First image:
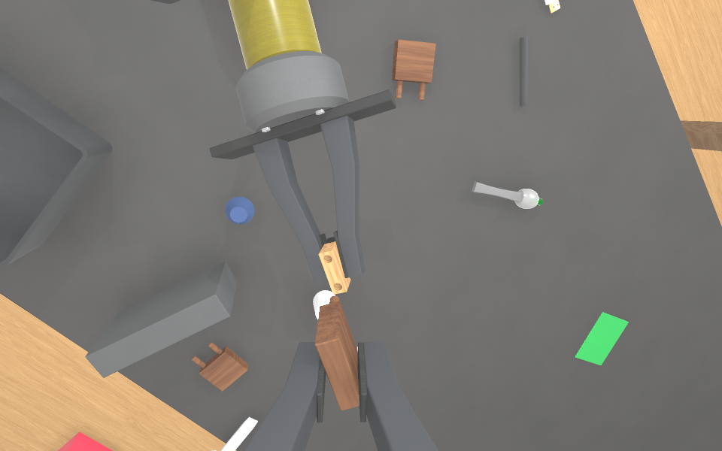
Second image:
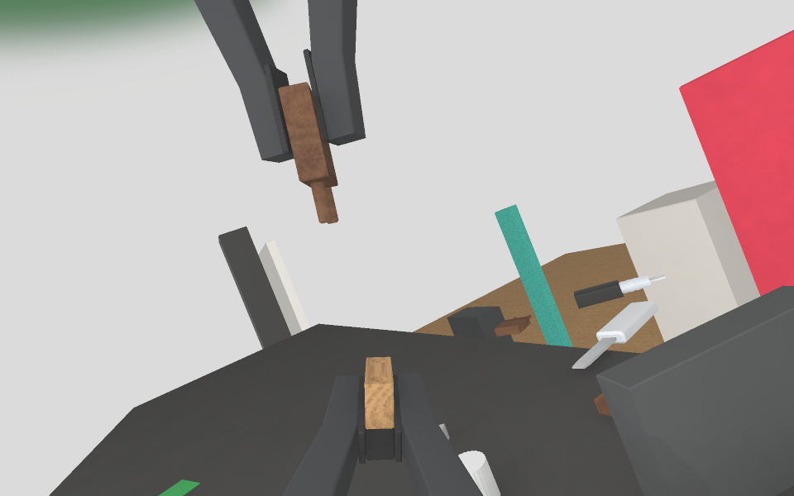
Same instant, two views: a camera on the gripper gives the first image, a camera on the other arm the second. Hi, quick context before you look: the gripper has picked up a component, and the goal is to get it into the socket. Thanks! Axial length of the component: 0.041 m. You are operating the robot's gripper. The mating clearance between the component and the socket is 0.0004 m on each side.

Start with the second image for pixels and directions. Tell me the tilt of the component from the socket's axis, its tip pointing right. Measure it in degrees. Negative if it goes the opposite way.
+11
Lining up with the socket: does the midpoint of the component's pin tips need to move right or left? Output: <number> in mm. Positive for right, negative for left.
+15.2
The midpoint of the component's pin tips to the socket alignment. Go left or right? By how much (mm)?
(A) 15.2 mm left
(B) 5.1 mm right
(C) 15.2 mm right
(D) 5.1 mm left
C
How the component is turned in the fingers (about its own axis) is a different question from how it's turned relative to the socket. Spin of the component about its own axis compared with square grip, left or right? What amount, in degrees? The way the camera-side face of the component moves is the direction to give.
right, 18 degrees
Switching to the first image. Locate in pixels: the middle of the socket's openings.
(332, 273)
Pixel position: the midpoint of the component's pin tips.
(340, 317)
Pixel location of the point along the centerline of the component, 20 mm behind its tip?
(340, 342)
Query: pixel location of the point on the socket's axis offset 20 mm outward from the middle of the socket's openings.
(325, 290)
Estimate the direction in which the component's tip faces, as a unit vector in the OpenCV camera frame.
[-0.03, -0.30, 0.95]
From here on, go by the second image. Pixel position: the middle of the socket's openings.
(378, 369)
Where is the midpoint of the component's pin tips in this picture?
(329, 222)
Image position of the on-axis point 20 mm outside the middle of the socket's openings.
(377, 310)
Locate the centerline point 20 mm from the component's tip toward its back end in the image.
(316, 163)
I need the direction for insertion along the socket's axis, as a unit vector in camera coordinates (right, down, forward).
[0.02, 1.00, 0.05]
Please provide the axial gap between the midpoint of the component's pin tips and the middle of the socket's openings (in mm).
49.7 mm
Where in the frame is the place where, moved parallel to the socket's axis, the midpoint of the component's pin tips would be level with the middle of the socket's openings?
(333, 370)
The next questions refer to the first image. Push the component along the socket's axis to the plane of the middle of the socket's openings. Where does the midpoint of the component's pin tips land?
(357, 267)
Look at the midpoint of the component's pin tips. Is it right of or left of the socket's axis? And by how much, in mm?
right, 12.0 mm
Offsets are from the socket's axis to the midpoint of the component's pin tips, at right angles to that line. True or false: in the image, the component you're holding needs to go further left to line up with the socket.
True
